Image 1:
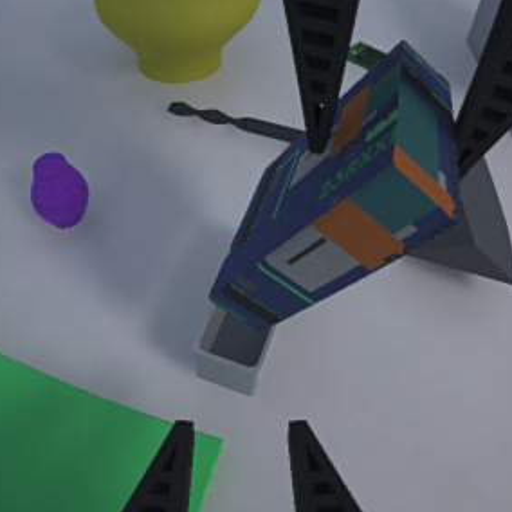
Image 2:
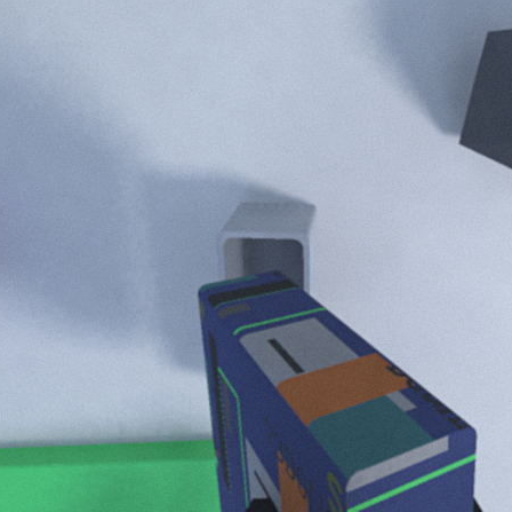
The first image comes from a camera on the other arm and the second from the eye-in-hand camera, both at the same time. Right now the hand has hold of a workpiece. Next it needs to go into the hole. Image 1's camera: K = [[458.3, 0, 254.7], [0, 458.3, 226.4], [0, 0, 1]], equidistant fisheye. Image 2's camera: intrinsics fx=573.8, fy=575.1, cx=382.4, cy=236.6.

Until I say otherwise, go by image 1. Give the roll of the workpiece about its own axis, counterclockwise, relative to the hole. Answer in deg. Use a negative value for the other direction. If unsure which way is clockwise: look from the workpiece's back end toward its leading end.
1
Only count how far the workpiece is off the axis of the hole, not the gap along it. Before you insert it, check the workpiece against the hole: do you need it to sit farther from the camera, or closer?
Closer
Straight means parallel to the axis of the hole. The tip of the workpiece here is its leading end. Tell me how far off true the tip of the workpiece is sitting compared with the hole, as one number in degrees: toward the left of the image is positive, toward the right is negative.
30°
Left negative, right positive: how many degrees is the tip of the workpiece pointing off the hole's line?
-30°
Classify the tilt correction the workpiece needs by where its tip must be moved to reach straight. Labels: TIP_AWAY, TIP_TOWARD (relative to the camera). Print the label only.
TIP_TOWARD
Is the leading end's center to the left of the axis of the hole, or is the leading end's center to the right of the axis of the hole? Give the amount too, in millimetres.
0.9 mm right
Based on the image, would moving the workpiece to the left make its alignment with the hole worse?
No
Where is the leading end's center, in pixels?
(264, 241)
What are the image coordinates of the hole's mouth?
(256, 286)
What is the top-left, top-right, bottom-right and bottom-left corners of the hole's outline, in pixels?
(256, 217), (306, 233), (255, 369), (196, 348)
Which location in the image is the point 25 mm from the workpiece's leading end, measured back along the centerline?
(317, 199)
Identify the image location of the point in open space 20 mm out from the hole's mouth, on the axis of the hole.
(260, 252)
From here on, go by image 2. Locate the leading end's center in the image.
(251, 395)
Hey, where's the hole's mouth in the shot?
(266, 341)
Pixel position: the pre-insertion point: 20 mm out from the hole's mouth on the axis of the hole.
(252, 387)
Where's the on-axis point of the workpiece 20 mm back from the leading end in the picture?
(285, 446)
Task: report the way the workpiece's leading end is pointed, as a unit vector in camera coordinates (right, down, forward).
[-0.52, -0.25, 0.82]
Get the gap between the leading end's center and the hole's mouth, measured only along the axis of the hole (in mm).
24.7
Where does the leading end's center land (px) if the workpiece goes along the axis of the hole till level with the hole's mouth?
(269, 337)
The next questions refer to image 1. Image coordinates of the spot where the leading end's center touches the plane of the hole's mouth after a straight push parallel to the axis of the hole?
(258, 284)
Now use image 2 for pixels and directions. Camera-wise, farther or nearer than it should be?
Nearer
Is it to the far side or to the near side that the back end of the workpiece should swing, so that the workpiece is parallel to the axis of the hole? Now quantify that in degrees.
14 degrees to the far side
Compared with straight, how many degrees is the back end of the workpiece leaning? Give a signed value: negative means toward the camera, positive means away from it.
-14°
